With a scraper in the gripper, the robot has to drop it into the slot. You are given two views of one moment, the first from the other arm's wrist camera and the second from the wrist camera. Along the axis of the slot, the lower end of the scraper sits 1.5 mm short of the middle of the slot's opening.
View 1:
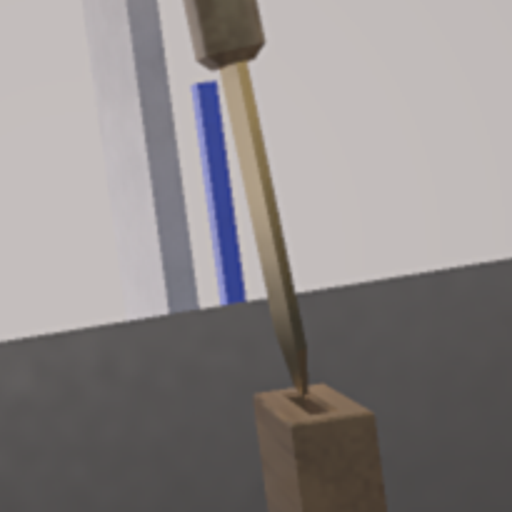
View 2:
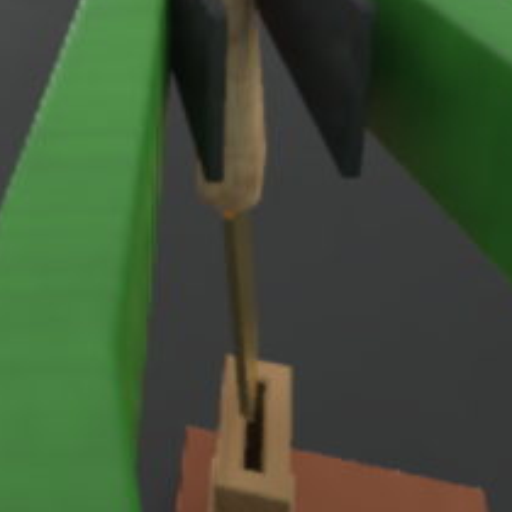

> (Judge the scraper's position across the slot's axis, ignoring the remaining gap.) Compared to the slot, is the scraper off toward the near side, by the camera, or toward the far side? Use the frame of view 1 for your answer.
Toward the far side, 2 mm.

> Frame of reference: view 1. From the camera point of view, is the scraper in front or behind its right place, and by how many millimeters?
Behind, 2 mm

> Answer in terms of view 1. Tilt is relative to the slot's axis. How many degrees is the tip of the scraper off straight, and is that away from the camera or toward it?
4°, away from the camera

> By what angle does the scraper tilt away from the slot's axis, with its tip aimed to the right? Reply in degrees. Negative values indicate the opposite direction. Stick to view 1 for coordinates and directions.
4
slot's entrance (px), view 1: [309, 402]
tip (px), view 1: [301, 390]
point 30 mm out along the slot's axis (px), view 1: [282, 204]
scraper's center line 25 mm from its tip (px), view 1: [267, 230]
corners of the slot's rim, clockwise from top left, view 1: [285, 393], [304, 391], [334, 410], [314, 413]
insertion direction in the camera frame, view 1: [0.14, 0.99, 0.05]
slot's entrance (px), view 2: [254, 421]
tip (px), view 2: [252, 405]
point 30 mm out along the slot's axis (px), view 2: [261, 288]
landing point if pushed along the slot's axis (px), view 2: [251, 412]
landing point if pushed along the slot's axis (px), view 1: [302, 400]
